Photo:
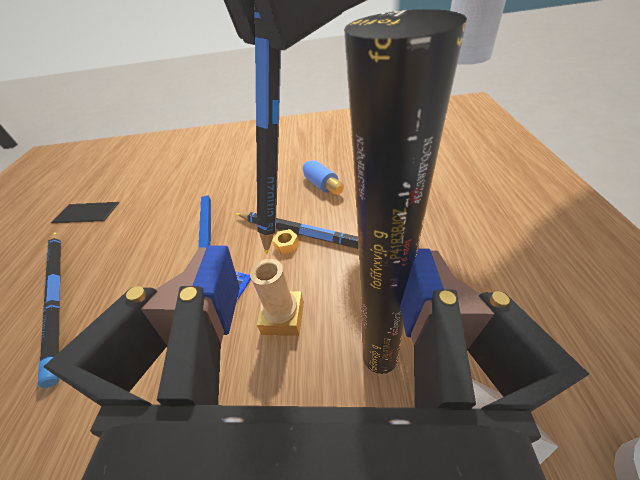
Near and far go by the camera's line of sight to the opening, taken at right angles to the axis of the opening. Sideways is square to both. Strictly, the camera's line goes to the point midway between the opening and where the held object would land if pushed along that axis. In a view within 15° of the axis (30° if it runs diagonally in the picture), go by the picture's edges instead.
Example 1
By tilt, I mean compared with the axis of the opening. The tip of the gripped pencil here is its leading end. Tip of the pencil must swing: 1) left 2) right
2
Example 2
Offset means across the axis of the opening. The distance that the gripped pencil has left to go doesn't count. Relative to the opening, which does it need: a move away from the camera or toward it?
toward
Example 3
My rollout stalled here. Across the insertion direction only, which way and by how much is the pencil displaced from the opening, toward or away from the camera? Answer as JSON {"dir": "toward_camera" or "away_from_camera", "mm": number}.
{"dir": "away_from_camera", "mm": 1.7}
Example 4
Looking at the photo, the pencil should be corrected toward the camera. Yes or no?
Yes
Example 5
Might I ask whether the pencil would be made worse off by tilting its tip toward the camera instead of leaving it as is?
Yes
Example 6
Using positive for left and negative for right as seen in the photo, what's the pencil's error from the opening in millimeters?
-2.9 mm
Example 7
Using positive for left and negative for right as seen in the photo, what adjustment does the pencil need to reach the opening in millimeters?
+2.9 mm
